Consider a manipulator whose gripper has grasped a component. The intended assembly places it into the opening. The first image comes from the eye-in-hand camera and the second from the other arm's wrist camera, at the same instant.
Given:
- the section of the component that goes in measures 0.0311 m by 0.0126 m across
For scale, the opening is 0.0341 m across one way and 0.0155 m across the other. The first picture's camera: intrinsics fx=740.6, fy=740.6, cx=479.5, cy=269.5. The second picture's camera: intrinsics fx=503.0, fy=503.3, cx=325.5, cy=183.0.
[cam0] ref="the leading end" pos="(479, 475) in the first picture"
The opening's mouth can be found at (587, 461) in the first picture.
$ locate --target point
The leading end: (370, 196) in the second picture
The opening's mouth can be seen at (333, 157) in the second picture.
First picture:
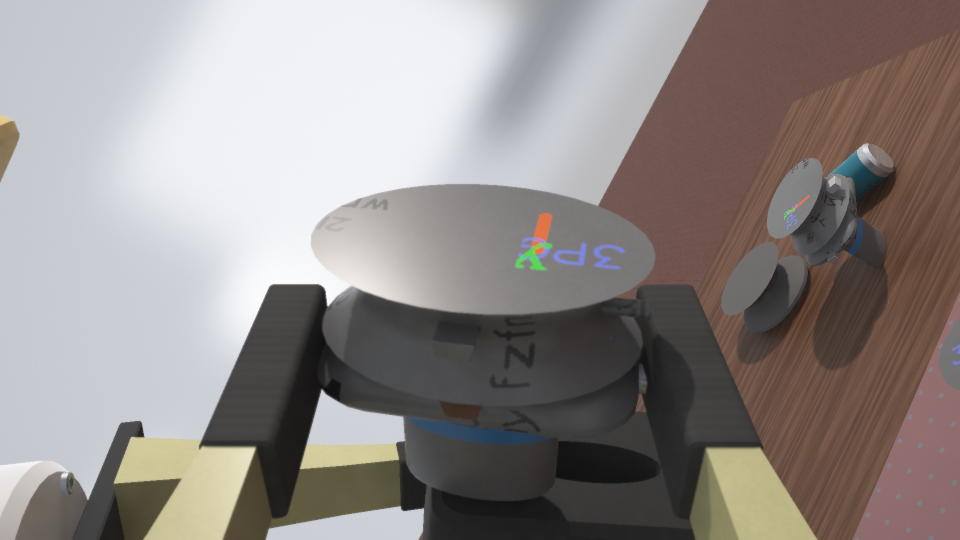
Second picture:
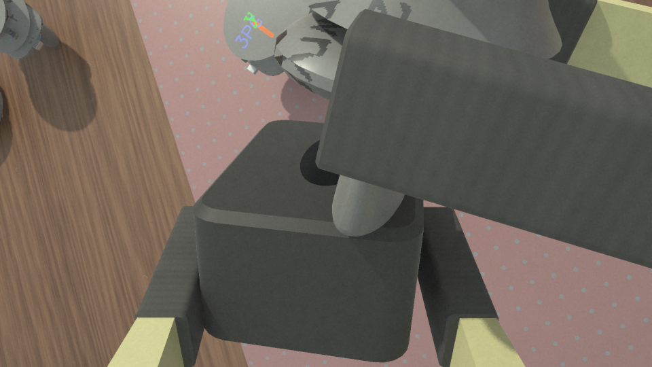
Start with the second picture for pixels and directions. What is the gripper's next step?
Swing the component's rear end 11° to the left and 8° further from the camera, pivoting on its leading end. Roll it 13° anticlockwise, as seen from its rear end. Move the component 8.8 mm to the left and 26.2 mm further from the camera. Then guide it straight in.
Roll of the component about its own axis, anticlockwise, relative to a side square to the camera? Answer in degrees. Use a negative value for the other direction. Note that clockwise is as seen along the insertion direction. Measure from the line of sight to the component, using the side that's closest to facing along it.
-9
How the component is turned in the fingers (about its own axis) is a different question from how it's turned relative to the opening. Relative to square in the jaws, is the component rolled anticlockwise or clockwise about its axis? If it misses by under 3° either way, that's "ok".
clockwise
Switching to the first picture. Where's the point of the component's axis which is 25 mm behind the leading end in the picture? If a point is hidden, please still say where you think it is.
(479, 383)
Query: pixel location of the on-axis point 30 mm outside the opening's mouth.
(609, 342)
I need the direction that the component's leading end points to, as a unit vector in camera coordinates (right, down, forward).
[0.00, 0.85, 0.53]
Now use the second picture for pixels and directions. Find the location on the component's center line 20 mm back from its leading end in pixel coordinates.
(398, 108)
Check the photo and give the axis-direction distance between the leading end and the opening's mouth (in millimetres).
2.5
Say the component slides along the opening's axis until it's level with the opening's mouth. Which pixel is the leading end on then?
(369, 207)
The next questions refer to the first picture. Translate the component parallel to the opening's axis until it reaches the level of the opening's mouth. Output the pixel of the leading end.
(478, 486)
